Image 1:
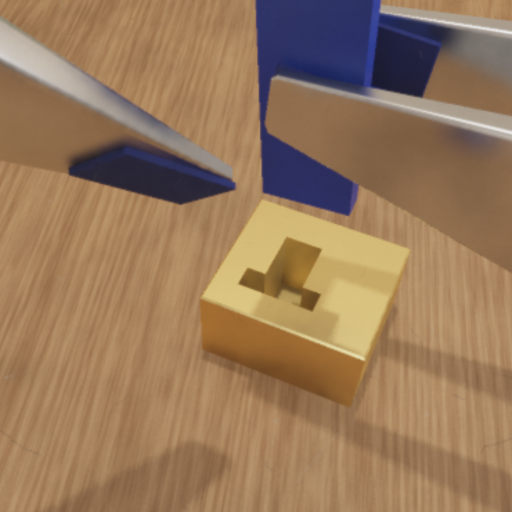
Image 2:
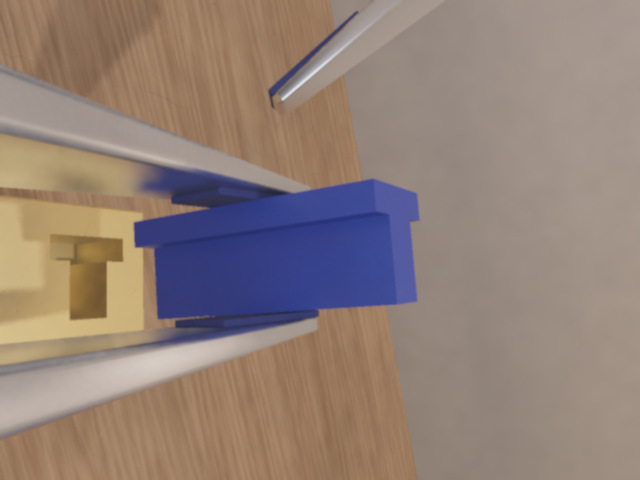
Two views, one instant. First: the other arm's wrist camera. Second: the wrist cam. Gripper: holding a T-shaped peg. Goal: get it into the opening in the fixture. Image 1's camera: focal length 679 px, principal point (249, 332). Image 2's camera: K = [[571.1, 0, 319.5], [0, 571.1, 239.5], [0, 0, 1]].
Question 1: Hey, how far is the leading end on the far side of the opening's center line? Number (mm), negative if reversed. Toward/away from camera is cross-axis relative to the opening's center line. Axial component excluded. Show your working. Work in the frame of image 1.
Image 1: leading end at (320, 174), opening at (289, 269)
Image 2: leading end at (171, 271), opening at (88, 277)
Let g be the gap along the axis, d the offset away from image 1's camera, and s the offset to the right in image 1
s ≈ 5.8 mm
In image 1 it looks 29.1 mm out along the axis: 0.65 g + 0.76 d - 0.01 s = 29.1
In image 2 it looks -0.1 mm across the axis (down is positive): 0.98 d + 0.21 s = -0.1
Solving: g = 46.4 mm, d = -1.3 mm
Final answer: -1.3
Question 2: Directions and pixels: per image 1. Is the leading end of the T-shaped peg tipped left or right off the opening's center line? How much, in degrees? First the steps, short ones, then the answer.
Leading end at (320, 174)
50 mm back along its center line: (330, 15)
If it were straight, that would be at (344, 14)
The difference has a component of 14.6 px left
At about 4.22 px/mm, that's 14.6 / 4.22 = 3.5 mm
Its tail end leans asin(3.5 / 50) = 4° that way, so its leading end points right
Final answer: right, 4°
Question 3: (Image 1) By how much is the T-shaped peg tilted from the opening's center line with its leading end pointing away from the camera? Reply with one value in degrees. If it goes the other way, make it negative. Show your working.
If it were straight, the T-shaped peg would be seen about 48° from end-on
It's seen about 47° from end-on
Its tail end leans 48 - 47 = 1° towards the camera, so its leading end points away from the camera
Final answer: +1
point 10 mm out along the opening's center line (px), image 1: (292, 250)
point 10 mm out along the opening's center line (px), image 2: (107, 276)
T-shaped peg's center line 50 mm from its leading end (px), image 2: (323, 253)
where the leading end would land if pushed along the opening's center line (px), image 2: (73, 278)
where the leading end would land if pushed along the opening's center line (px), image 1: (305, 274)
